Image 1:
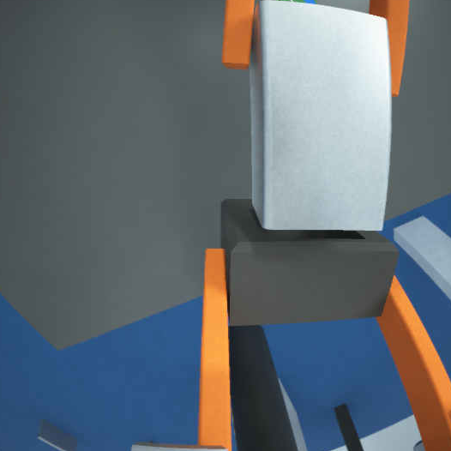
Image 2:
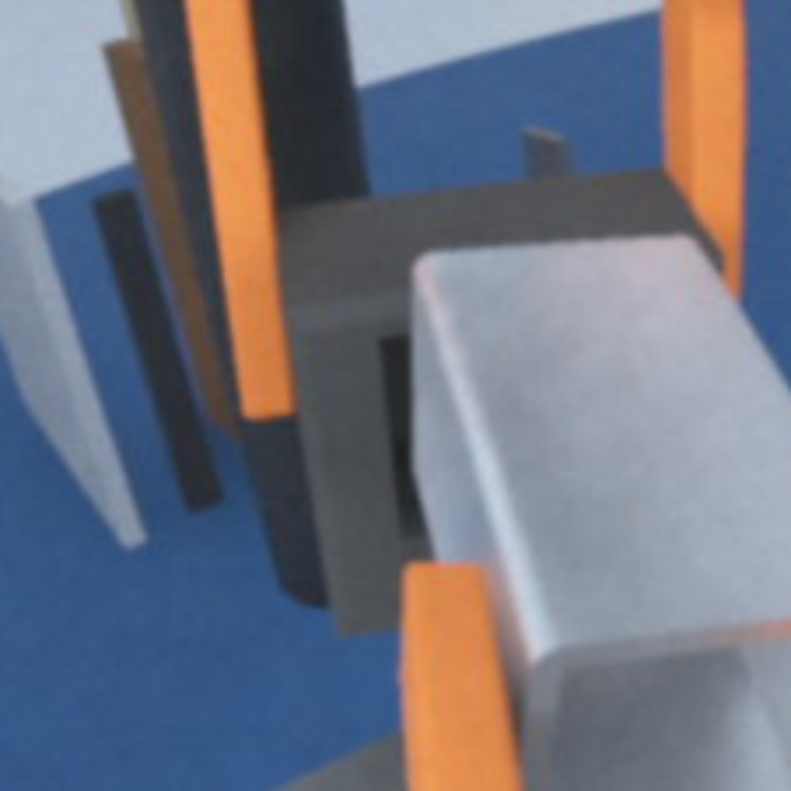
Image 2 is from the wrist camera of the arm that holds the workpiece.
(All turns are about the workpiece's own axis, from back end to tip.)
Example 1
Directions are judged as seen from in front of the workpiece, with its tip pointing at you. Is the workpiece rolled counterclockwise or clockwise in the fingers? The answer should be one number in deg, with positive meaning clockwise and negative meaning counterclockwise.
3
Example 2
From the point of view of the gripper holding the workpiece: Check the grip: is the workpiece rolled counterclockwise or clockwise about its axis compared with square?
Counterclockwise
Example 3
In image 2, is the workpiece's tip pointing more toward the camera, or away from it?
Away
